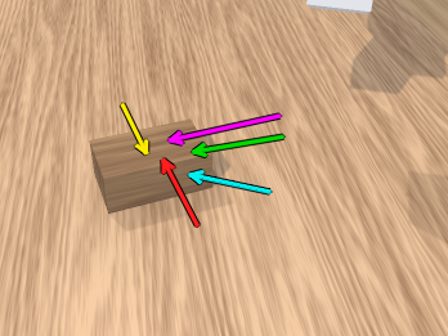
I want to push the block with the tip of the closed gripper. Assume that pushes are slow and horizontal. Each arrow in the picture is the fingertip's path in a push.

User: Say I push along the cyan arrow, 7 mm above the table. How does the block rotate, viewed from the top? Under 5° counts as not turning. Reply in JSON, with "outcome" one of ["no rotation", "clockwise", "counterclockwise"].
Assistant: {"outcome": "counterclockwise"}
